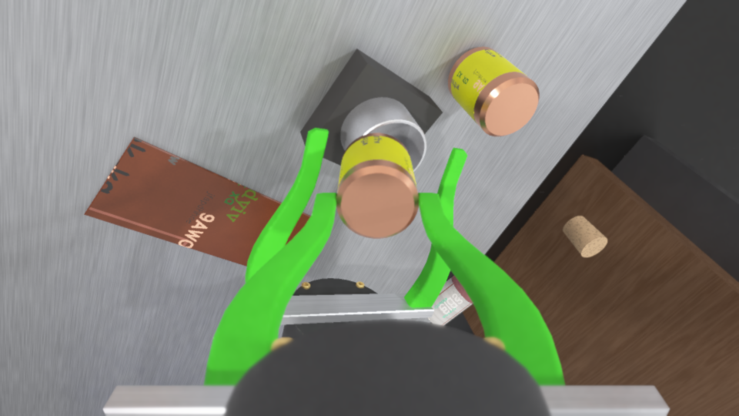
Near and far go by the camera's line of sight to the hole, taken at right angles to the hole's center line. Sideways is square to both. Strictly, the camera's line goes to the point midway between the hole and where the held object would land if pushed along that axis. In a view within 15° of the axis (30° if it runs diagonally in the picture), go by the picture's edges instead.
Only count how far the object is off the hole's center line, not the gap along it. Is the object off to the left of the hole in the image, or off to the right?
It's off to the left.
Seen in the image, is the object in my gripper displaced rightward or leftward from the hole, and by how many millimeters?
Leftward, 8 mm
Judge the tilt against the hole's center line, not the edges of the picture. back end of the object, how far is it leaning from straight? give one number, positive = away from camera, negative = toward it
-19.8°
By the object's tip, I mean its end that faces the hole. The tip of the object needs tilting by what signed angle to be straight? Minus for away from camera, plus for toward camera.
+19.8°
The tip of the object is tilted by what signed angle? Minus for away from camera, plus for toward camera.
-19.8°
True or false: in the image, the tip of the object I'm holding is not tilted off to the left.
True
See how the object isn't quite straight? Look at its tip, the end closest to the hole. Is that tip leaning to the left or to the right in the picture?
Right
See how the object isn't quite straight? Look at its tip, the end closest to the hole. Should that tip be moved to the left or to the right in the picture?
Left
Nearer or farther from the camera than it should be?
nearer
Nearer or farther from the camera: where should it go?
farther
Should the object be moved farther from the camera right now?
Yes
